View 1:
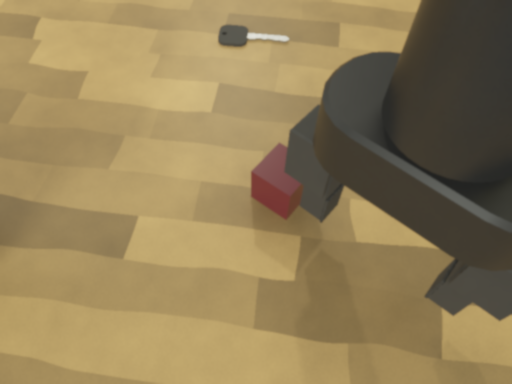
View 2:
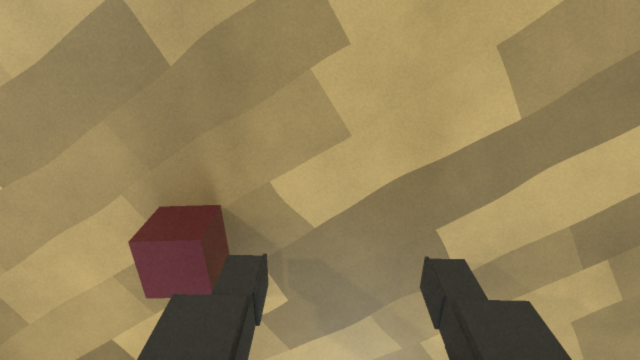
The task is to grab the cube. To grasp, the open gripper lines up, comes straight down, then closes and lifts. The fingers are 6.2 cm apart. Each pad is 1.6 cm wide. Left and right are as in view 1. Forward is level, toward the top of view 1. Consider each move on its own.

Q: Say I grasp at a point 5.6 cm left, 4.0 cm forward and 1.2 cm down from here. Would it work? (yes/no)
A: yes

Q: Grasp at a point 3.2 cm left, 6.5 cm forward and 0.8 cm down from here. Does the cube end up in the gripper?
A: No

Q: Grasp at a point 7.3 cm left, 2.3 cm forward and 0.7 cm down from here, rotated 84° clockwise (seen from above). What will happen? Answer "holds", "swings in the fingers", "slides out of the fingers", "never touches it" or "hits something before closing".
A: hits something before closing

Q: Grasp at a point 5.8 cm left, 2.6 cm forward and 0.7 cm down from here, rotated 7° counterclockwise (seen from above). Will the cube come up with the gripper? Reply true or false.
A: false

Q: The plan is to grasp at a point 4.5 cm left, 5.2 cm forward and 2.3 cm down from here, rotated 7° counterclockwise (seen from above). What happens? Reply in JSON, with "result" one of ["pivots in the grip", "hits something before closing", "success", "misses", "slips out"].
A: {"result": "hits something before closing"}
